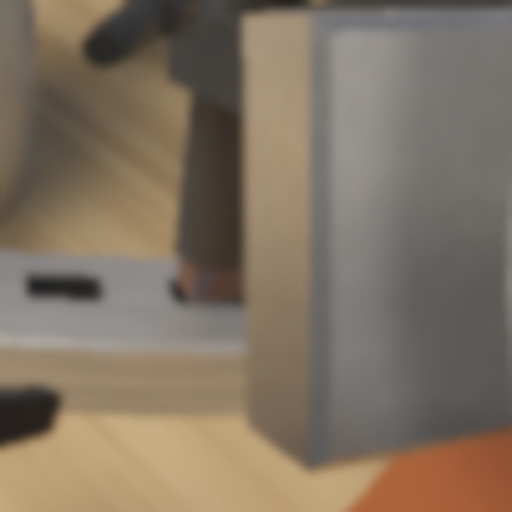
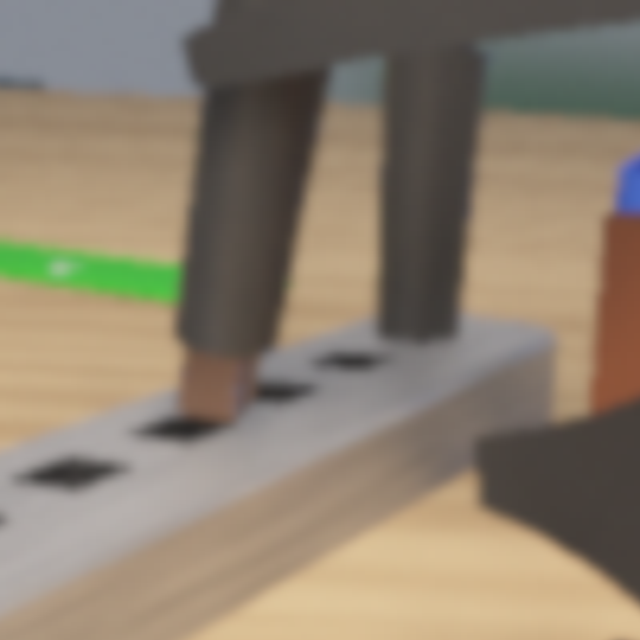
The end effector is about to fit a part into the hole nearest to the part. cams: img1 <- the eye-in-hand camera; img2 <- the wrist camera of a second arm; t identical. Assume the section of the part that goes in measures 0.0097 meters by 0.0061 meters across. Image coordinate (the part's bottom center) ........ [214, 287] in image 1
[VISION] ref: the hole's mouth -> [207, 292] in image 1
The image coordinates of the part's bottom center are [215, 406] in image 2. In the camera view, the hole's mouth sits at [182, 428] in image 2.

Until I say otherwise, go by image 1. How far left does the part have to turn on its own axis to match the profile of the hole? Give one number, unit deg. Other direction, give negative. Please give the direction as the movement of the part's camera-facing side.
15

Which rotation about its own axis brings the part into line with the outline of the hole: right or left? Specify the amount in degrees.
Left, 15 degrees

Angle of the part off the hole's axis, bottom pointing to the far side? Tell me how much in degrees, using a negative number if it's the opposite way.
7

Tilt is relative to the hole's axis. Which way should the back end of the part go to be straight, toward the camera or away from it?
Away from the camera, by 7°.

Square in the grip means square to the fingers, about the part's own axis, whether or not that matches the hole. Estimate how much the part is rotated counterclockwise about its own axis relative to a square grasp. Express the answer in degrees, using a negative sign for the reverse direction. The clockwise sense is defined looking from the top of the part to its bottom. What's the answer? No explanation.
4

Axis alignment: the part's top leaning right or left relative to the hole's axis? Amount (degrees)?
Right, 1 degree

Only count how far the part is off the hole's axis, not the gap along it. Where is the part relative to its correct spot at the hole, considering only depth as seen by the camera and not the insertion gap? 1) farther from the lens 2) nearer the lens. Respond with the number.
2

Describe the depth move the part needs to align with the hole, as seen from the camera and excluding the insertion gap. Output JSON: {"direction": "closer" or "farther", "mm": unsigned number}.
{"direction": "farther", "mm": 3.3}

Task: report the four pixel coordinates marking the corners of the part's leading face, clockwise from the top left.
[175, 279], [235, 271], [253, 295], [192, 304]

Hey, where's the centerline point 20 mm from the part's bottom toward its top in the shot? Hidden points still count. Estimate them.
[237, 163]

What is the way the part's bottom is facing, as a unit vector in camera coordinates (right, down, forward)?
[-0.13, 0.91, 0.40]

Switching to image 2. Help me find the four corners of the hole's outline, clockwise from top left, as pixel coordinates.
[121, 434], [175, 413], [241, 423], [189, 445]

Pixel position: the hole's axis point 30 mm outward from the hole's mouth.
[196, 115]

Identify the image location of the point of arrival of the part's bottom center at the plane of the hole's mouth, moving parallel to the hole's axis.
[214, 433]

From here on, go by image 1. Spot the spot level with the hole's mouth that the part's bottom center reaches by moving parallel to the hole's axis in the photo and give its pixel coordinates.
[211, 304]

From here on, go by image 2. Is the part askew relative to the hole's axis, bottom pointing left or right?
Left

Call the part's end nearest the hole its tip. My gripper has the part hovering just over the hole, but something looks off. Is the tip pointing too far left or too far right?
Too far left.

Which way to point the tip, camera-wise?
Toward the camera.
